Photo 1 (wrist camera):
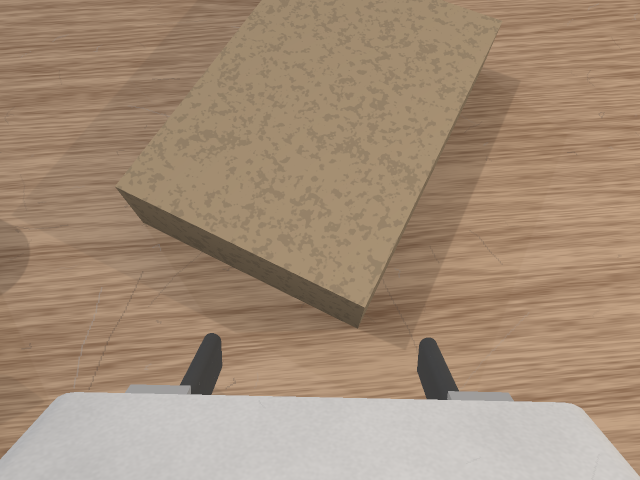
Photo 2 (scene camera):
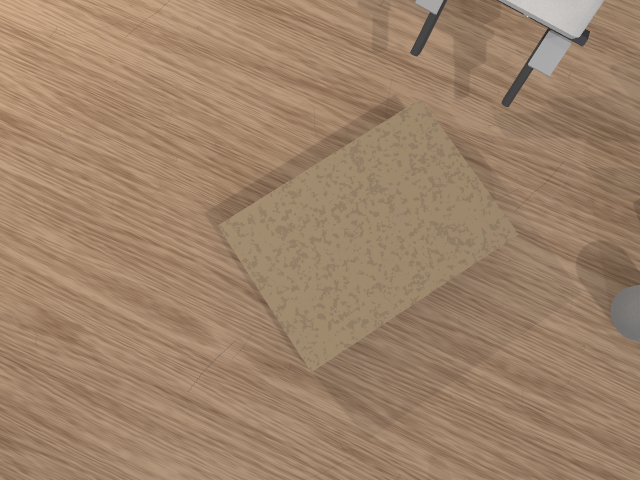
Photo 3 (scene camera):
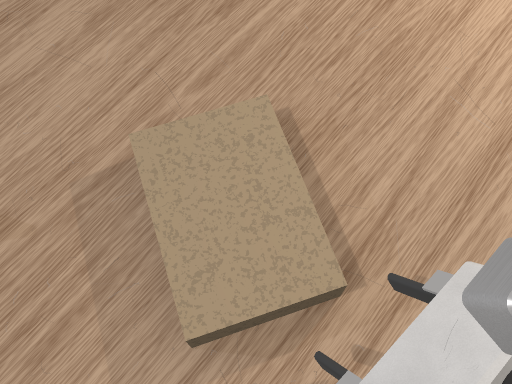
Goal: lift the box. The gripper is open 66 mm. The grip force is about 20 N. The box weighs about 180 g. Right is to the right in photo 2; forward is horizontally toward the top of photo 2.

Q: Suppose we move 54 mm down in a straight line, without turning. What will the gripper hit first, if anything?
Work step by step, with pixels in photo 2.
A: Path of the gripper's tip: [460, 76] to [445, 107]
Height above the table: 51 mm to -2 mm
After 48 mm, a finger hits the table at [489, 123].
Answer: The table
